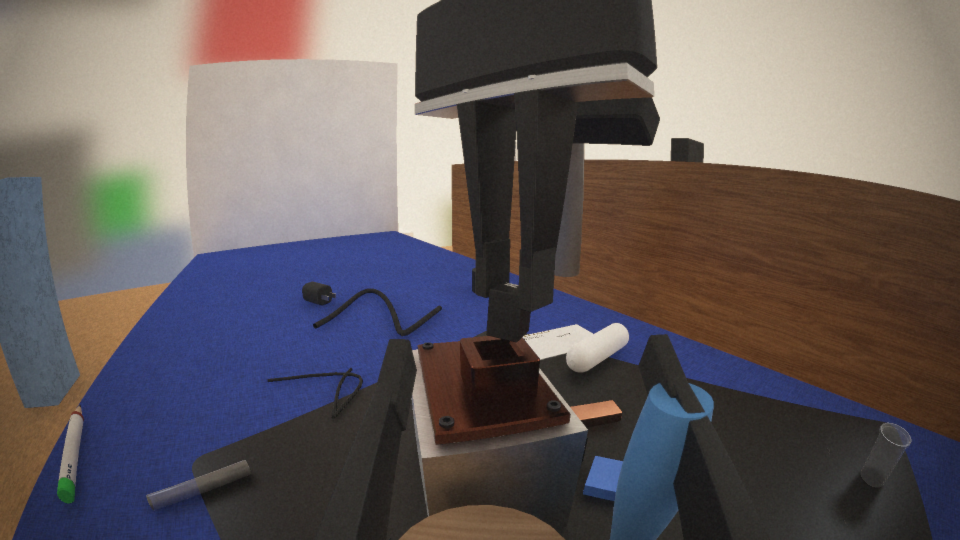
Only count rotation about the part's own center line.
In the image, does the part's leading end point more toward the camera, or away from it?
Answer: Away
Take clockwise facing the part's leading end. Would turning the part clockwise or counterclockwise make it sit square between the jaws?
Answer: Counterclockwise
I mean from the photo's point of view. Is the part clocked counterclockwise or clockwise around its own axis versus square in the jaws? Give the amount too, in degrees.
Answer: 18.7 degrees counterclockwise
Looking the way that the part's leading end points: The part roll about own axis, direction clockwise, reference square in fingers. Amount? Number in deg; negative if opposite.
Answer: -18.7
